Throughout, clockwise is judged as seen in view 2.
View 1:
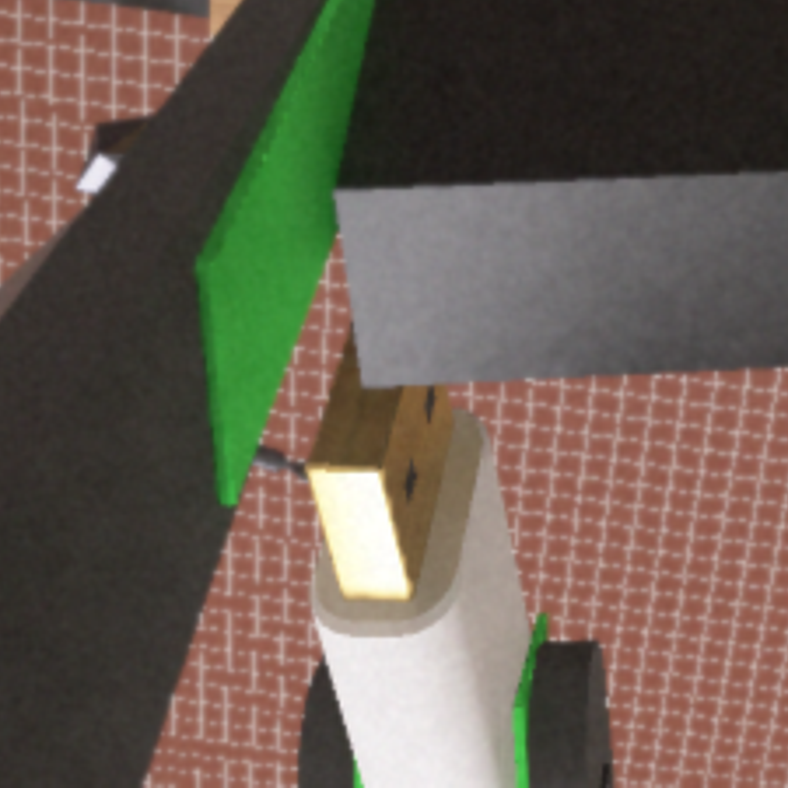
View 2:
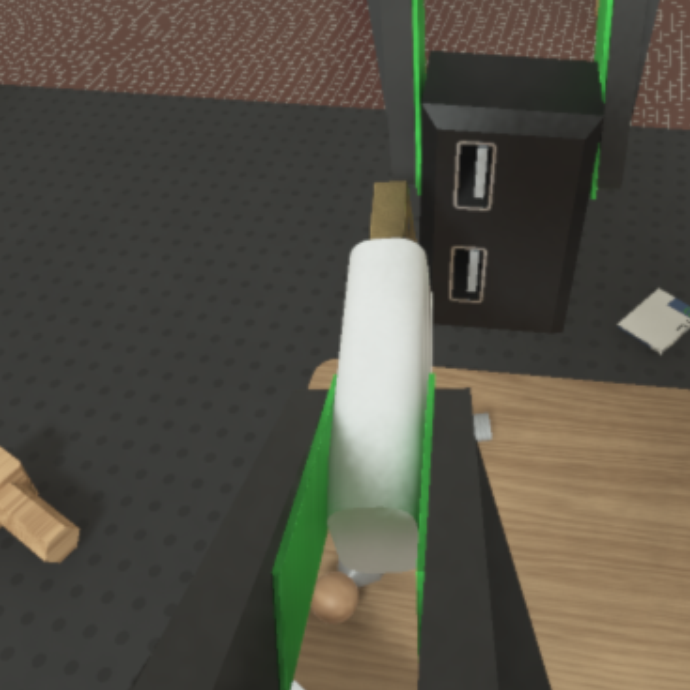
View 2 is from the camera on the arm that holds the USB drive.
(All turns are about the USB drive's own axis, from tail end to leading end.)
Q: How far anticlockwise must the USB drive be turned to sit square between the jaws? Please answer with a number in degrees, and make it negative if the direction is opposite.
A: -4
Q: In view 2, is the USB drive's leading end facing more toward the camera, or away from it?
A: Away
